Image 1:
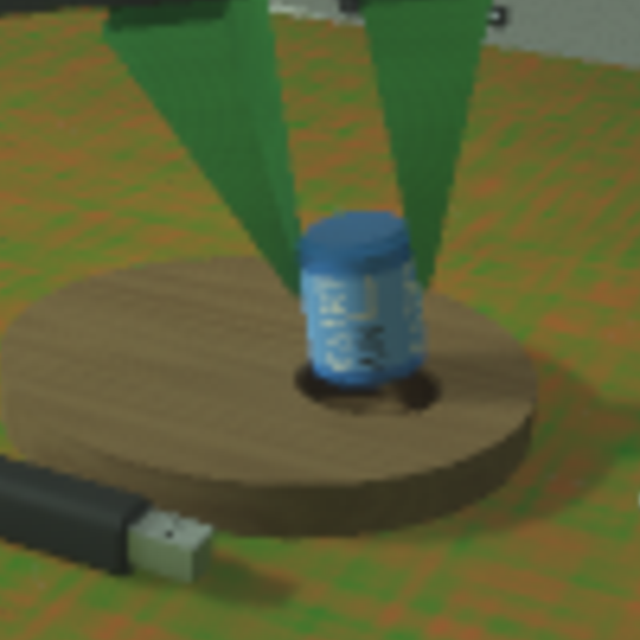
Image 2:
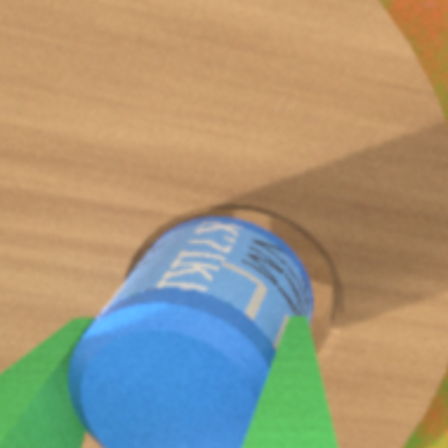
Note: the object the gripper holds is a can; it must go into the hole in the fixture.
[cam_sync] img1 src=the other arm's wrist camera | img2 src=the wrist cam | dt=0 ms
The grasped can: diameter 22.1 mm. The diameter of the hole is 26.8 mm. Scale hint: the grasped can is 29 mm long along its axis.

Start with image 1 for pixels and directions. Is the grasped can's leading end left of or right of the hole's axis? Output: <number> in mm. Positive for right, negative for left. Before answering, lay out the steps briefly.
Leading end at (370, 367), hole at (368, 383)
Gap along the axis ≈ 1.9 mm
Pushed straight in, it lands at (369, 376)
Its miss has a component of 1.0 px right
Scale that way ≈ 5.21 px/mm
Offset = 1.0 / 5.21 = 0.2 mm
Final answer: 0.2
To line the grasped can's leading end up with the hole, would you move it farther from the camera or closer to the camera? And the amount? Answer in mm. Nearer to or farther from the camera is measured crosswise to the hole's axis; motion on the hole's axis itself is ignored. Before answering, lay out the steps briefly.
Image 1: leading end at (370, 367), hole at (368, 383)
Image 2: leading end at (231, 290), hole at (235, 307)
Let g be the gap along the axis, d the offset away from image 1's camera, and s the offset to the right in image 1
s ≈ 0.2 mm
In image 1 it looks 3.1 mm out along the axis: 0.91 g + 0.42 d = 3.1
In image 2 it looks -2.2 mm out along the axis: 0.41 g - 0.88 d - 0.25 s = -2.2
Solving: g = 1.9 mm, d = 3.3 mm
Final answer: 3.3 mm closer
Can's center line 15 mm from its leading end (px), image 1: (362, 296)
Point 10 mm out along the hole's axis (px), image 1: (372, 335)
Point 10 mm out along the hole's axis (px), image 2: (232, 339)
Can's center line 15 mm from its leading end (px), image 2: (202, 344)
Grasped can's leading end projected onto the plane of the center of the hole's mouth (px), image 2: (231, 285)
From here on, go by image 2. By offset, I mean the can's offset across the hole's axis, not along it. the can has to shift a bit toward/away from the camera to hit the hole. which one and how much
away, 3.2 mm
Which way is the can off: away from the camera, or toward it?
toward
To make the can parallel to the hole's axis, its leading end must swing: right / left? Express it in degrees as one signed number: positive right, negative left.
-10
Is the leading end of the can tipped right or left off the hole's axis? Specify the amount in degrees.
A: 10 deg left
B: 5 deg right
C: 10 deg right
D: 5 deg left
C
